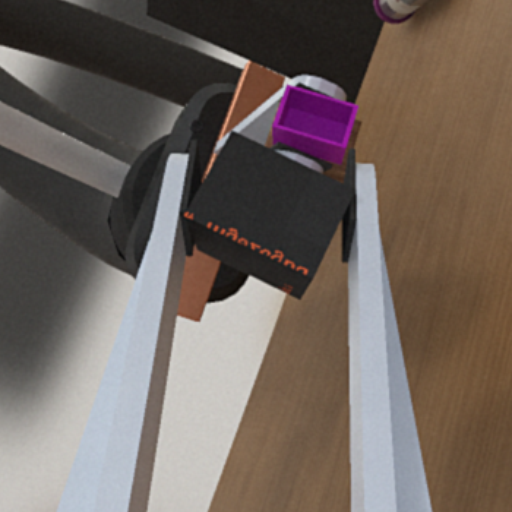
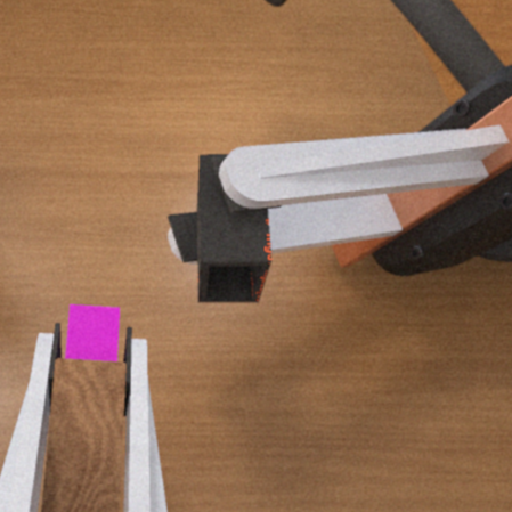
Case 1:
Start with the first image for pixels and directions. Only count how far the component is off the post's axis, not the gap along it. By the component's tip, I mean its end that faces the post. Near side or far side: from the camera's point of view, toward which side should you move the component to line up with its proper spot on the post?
Far side
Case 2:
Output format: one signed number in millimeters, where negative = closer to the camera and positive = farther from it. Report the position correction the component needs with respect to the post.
31.6
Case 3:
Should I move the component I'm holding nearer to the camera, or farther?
I should move it farther.
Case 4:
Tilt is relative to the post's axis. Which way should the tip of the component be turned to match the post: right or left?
Right
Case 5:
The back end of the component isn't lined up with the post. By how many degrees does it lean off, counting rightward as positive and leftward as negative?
+2°
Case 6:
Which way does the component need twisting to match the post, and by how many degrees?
Counterclockwise, 9°
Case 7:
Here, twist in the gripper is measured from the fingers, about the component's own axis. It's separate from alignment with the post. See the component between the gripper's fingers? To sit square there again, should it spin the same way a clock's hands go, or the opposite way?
It should spin the opposite way to a clock's hands, by 23°.
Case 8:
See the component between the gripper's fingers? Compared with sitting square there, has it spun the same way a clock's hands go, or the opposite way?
It has spun the same way as a clock's hands, by 23°.
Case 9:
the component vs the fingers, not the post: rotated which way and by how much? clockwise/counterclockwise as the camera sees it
clockwise, 23°
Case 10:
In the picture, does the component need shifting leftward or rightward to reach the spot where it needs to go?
It needs shifting rightward.
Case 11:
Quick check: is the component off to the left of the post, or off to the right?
It's off to the left.
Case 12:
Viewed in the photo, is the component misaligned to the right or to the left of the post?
Left
